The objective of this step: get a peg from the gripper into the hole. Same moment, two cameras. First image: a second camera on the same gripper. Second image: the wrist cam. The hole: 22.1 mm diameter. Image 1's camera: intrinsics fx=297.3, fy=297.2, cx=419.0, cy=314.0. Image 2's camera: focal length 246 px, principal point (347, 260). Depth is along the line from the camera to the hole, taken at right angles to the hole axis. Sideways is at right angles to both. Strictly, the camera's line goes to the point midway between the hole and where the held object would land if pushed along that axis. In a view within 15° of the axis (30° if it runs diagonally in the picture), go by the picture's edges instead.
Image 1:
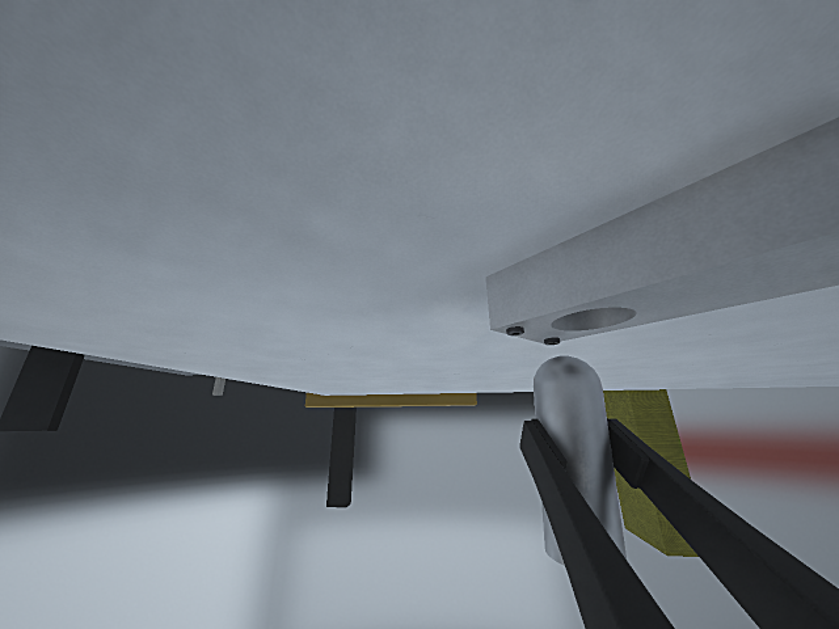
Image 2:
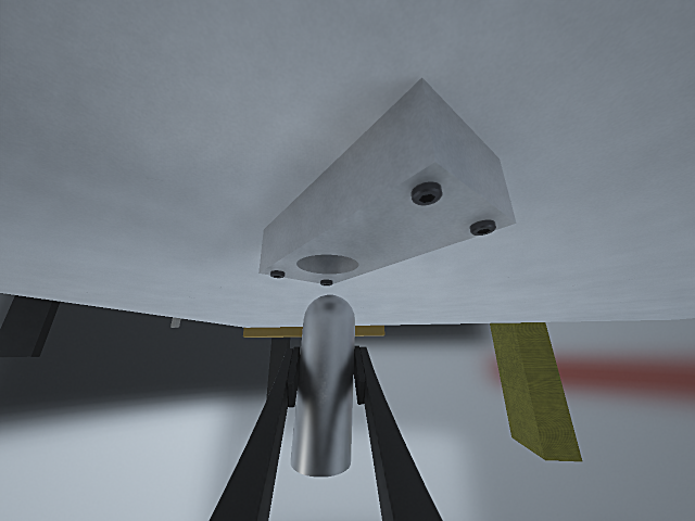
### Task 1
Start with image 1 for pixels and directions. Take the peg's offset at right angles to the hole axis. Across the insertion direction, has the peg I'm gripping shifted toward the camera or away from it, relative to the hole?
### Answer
It has shifted away from the camera.
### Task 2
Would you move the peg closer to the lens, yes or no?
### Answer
Yes
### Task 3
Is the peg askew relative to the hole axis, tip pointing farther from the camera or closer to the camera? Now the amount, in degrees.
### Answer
0°
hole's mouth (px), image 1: (591, 320)
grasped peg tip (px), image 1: (563, 356)
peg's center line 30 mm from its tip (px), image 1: (572, 449)
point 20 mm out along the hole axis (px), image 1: (605, 390)
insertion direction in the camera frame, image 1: [-0.01, -0.94, 0.33]
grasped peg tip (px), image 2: (331, 295)
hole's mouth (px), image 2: (328, 265)
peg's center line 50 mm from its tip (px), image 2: (322, 431)
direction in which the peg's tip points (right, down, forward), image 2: [0.04, -0.95, 0.30]
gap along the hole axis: 6.8 mm
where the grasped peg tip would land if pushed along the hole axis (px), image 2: (331, 280)
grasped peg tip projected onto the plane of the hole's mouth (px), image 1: (559, 338)
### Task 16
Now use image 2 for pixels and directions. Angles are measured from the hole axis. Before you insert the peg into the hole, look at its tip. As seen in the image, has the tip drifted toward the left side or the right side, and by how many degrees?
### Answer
The right side, 3 degrees
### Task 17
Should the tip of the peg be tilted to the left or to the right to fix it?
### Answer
The tip should be tilted to the left.
